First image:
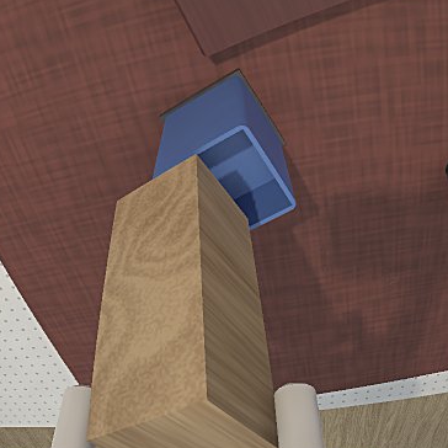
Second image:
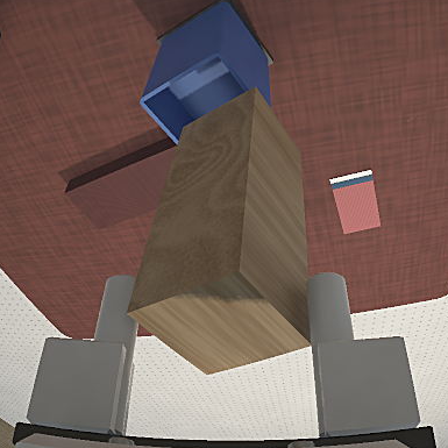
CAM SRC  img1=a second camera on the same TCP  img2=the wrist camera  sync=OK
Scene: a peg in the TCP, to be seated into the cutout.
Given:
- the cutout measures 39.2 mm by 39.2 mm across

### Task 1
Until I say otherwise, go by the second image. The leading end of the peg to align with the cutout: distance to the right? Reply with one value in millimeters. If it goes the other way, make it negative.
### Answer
-15.7
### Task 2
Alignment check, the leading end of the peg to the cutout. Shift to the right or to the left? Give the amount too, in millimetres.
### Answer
Left, 15.7 mm
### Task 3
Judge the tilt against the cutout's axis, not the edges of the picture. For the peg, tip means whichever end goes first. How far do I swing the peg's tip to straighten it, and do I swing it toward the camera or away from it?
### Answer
5°, toward the camera
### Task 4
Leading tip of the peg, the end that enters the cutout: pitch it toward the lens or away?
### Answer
Toward the lens
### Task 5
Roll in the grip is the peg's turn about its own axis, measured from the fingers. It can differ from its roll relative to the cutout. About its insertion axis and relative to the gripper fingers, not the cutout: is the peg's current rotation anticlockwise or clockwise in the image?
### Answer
anticlockwise
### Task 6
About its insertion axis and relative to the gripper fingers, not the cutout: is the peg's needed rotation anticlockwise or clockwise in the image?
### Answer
clockwise
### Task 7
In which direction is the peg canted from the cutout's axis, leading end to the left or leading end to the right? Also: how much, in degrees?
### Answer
Right, 3°
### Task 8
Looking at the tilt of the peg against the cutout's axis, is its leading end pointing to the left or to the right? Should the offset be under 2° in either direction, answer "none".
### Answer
Right
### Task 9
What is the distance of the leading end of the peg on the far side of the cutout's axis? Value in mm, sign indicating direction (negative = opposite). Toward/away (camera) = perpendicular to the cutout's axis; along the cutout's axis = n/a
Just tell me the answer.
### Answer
0.7
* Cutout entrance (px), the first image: (225, 191)
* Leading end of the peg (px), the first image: (183, 209)
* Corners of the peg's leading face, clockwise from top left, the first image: (117, 201), (196, 153), (247, 218), (172, 257)
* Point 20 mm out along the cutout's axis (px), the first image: (226, 220)
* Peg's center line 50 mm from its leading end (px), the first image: (184, 316)
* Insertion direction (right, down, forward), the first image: [-0.01, -0.66, 0.75]
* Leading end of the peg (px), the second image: (242, 139)
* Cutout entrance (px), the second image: (206, 112)
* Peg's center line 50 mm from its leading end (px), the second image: (232, 222)
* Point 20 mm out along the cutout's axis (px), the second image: (202, 140)
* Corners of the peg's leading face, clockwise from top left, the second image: (183, 127), (255, 86), (300, 151), (230, 185)
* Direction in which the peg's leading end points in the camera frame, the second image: [0.03, -0.59, 0.81]
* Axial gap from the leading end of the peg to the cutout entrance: 16.2 mm
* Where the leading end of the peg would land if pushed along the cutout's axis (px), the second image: (242, 116)
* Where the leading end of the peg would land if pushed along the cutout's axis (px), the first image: (185, 187)
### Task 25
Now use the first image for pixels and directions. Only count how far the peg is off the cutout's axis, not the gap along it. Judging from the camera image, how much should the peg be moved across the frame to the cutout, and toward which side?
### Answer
15.7 mm toward the right
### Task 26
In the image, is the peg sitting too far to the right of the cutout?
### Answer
No
